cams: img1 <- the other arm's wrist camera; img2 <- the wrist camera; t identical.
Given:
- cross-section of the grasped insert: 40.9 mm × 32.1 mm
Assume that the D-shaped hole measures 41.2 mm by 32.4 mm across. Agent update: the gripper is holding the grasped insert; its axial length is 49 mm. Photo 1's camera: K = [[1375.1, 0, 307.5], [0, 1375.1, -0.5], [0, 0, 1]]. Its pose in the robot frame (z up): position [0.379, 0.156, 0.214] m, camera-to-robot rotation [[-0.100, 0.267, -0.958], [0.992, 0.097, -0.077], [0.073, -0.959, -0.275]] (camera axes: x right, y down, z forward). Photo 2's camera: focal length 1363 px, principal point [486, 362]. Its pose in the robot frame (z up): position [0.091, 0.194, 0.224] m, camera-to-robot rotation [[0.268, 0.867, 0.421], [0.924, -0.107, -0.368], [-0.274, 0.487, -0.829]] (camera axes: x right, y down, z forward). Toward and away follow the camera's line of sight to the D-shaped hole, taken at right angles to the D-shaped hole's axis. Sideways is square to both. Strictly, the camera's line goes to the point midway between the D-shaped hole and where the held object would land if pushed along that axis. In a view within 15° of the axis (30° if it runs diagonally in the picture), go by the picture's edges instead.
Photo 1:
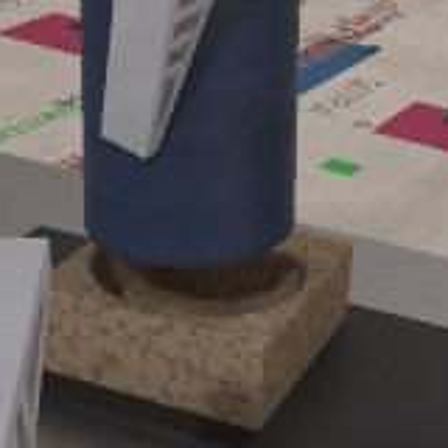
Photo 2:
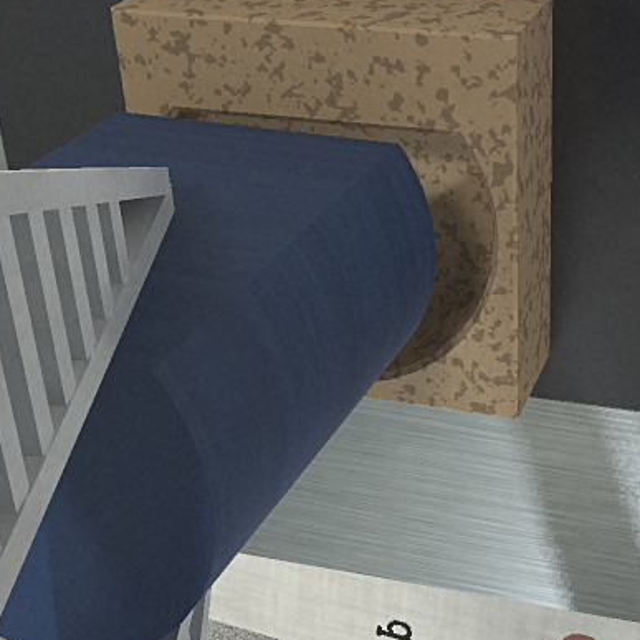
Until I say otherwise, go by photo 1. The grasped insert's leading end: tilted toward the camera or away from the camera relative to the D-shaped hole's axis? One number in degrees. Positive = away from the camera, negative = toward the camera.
-1
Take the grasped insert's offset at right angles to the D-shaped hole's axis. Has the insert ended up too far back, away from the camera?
Yes
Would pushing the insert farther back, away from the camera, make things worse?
Yes
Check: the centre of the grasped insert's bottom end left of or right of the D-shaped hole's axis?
Left
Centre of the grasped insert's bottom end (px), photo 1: [190, 220]
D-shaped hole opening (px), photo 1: [200, 262]
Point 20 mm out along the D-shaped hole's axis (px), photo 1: [205, 167]
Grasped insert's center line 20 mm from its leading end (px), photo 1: [190, 123]
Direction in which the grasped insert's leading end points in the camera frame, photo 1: [-0.02, 0.97, 0.26]
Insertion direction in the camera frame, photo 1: [-0.07, 0.96, 0.27]
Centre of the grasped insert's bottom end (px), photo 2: [264, 226]
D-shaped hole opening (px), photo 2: [320, 222]
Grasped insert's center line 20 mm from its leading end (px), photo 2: [172, 306]
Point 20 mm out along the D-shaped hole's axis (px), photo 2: [248, 300]
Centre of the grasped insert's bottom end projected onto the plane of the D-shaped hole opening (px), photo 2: [290, 201]
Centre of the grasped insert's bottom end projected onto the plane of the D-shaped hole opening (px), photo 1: [188, 254]
